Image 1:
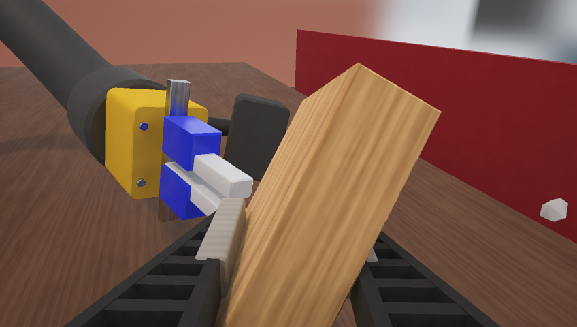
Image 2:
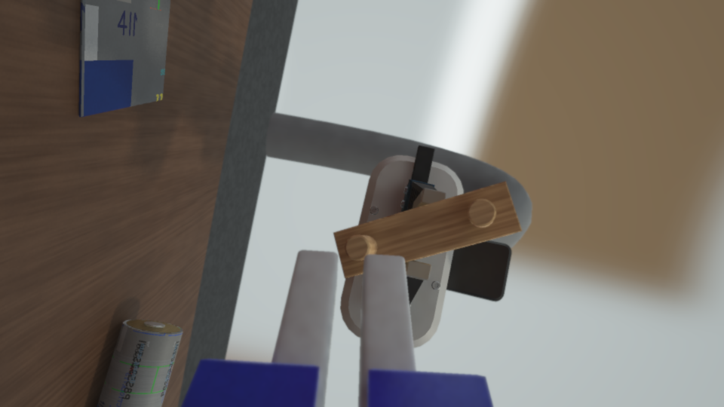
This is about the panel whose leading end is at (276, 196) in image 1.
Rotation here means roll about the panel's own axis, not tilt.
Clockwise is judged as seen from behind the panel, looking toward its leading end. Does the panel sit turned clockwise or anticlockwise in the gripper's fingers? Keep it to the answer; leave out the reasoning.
clockwise
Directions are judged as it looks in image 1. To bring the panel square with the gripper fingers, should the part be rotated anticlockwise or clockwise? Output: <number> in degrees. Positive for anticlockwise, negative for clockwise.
+27
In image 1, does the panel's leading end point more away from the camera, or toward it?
away
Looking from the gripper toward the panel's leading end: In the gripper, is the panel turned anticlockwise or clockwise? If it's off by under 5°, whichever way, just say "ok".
clockwise
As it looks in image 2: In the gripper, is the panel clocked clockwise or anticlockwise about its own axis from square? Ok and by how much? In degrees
27° anticlockwise
